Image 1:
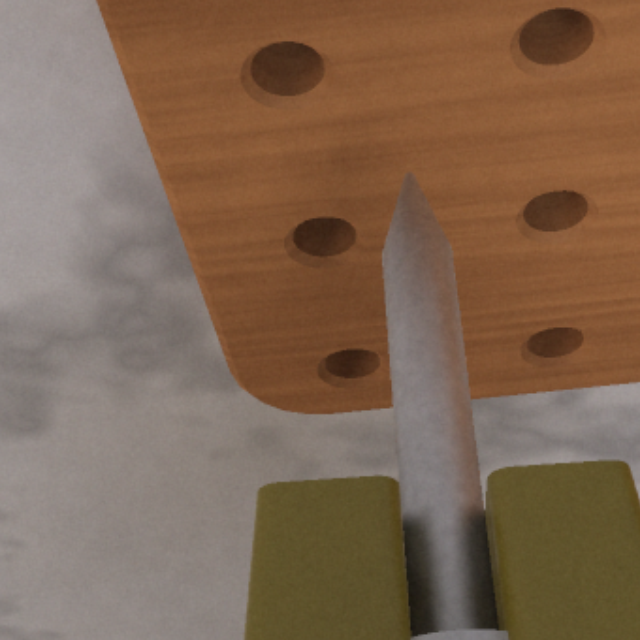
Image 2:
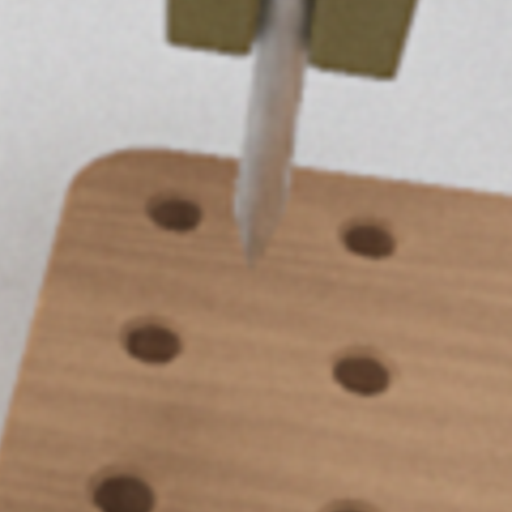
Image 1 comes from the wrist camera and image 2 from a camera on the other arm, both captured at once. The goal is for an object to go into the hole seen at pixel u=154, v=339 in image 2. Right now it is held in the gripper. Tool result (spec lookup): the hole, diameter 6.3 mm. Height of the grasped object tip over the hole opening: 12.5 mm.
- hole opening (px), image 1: (287, 76)
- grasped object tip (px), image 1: (409, 175)
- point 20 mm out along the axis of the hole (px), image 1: (290, 262)
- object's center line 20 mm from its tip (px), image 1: (431, 397)
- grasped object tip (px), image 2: (251, 267)
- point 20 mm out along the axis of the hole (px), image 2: (168, 198)
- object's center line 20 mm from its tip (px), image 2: (273, 114)
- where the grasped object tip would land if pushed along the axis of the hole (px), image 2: (239, 353)
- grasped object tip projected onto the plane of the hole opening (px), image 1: (398, 65)
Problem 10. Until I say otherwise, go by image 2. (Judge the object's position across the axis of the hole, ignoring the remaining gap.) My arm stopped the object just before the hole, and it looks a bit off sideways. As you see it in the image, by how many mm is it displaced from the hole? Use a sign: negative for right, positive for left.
-9 mm
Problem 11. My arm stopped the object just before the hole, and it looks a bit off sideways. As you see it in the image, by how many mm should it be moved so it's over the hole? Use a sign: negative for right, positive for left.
+9 mm
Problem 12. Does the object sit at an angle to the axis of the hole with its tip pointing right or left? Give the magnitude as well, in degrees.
0°
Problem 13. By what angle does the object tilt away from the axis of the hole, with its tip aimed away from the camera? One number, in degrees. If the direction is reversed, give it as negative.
0
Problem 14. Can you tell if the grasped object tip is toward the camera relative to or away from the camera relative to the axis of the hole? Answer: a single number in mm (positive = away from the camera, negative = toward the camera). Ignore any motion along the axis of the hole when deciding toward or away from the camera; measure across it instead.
-1
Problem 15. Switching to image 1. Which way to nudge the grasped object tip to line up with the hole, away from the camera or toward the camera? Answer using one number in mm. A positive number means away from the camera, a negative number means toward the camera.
1
